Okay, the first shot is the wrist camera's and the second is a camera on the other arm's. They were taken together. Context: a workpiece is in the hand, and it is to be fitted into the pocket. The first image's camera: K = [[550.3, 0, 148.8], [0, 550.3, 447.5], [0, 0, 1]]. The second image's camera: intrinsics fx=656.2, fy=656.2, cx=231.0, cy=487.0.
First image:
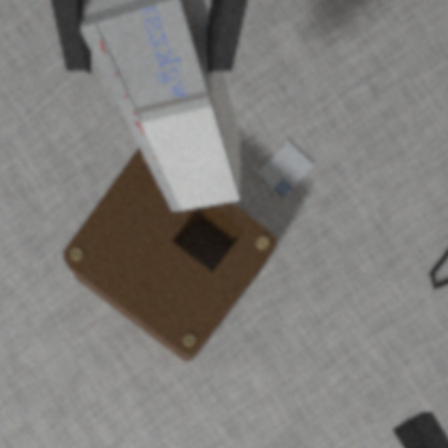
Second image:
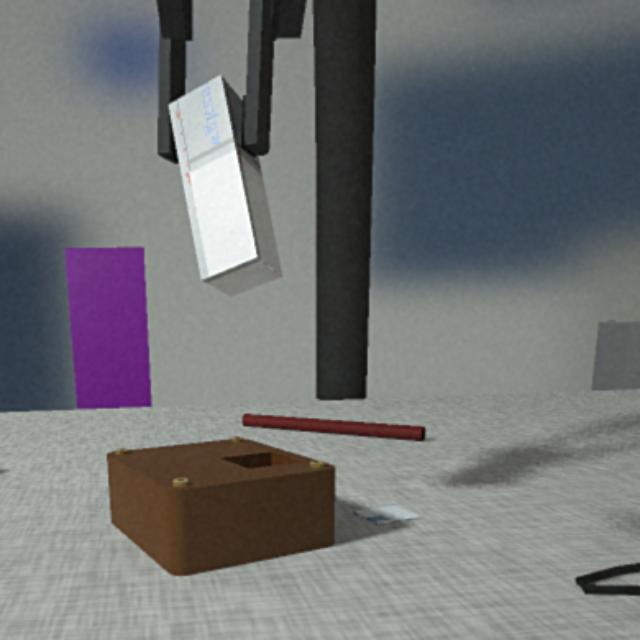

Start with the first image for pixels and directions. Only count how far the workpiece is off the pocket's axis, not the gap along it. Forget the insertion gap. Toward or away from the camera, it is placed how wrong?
Too much toward the camera
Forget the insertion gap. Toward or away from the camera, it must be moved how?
Away from the camera
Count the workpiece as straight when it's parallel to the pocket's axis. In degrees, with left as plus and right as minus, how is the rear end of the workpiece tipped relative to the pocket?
+19°
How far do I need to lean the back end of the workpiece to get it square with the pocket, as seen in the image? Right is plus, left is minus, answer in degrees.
19°
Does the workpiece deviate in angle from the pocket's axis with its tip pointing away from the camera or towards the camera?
Towards
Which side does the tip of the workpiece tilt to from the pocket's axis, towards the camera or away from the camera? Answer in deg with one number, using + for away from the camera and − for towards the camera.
-11
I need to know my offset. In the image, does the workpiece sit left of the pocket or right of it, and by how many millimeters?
Left of it, 4.0 mm
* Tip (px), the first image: [206, 176]
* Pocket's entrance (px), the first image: [208, 235]
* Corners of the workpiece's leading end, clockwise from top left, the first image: [175, 152], [240, 139], [239, 200], [172, 212]
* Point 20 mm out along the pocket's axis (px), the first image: [211, 217]
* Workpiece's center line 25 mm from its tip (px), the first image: [182, 111]
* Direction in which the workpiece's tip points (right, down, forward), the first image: [0.33, 0.18, 0.93]
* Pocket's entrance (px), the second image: [260, 459]
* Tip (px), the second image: [243, 278]
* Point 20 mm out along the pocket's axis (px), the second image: [260, 401]
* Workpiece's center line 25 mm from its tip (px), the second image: [228, 205]
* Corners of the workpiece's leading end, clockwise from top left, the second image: [201, 280], [257, 257], [283, 276], [230, 297]
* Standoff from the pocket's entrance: 59.3 mm
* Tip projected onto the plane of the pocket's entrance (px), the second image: [246, 460]
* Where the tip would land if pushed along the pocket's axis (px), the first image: [196, 241]
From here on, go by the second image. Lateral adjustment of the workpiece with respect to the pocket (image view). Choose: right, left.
Right
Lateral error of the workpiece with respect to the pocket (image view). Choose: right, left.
Left
